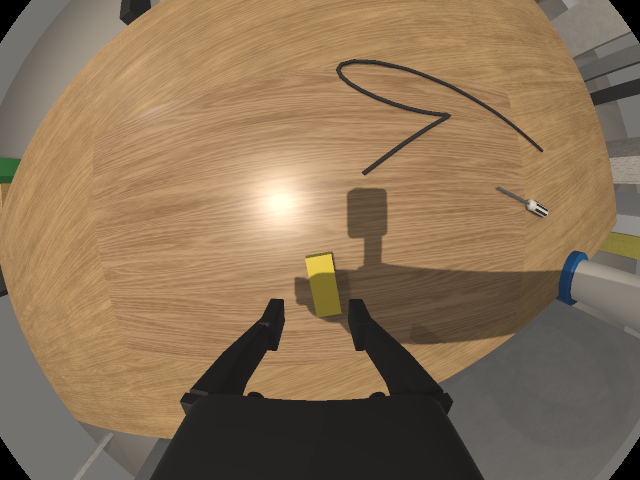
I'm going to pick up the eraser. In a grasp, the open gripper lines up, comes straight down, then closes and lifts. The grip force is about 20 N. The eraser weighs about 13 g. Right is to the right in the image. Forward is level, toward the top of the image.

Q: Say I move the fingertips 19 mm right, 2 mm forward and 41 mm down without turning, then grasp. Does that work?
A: No.

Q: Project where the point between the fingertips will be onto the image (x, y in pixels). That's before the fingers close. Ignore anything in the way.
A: (339, 288)

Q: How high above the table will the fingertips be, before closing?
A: 22 mm
